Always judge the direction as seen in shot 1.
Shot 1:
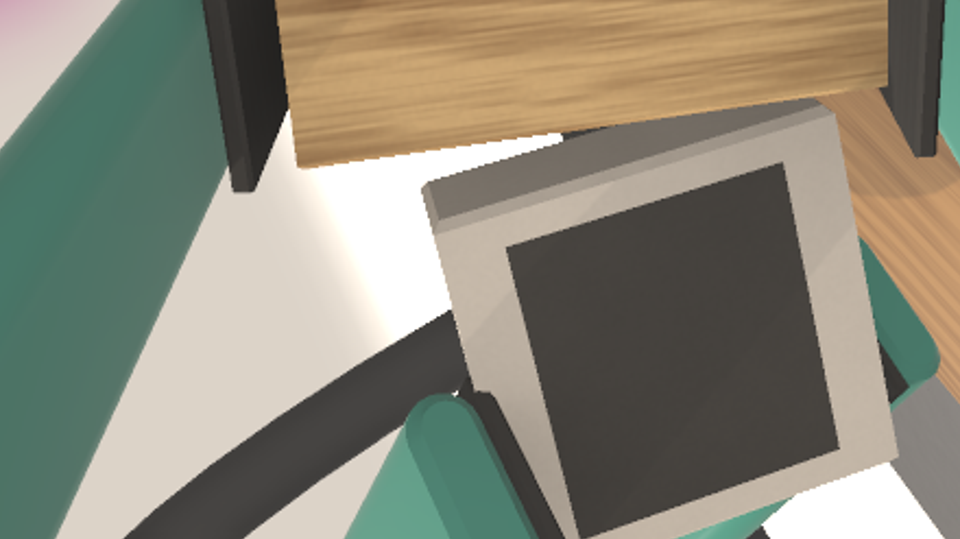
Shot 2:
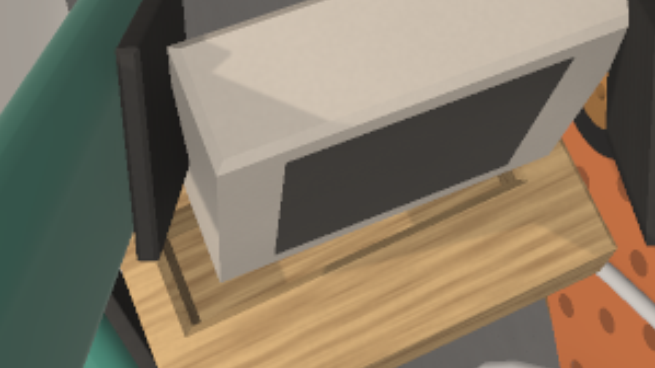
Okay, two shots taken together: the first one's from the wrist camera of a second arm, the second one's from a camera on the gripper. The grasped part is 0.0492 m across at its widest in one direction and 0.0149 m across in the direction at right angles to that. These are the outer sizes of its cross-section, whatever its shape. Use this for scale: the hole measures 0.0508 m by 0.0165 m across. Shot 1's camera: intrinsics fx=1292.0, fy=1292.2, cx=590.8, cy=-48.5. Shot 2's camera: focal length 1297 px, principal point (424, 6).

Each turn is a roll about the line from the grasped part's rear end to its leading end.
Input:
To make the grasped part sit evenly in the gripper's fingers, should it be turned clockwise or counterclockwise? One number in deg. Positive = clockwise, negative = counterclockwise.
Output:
-22
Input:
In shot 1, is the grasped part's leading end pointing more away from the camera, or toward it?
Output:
toward
